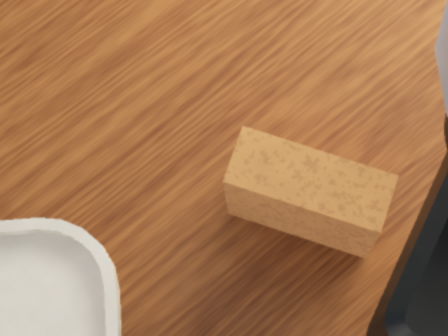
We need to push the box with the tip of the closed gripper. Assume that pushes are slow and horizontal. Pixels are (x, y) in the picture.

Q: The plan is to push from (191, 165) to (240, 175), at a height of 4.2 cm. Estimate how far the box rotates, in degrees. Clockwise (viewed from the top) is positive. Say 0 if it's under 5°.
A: 0

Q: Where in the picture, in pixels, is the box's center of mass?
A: (307, 195)
